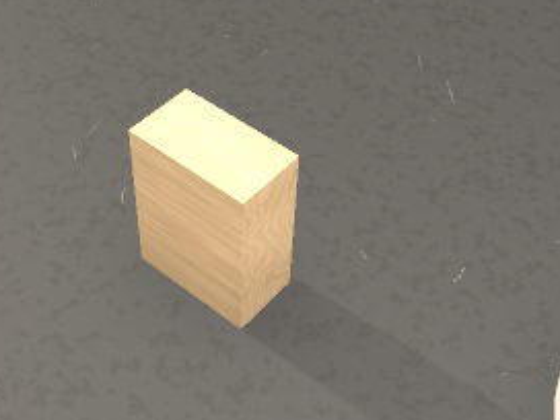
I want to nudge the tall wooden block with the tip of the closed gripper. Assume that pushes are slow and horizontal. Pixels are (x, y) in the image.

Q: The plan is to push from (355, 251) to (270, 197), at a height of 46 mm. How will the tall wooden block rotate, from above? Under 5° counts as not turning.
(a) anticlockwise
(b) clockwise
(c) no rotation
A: a
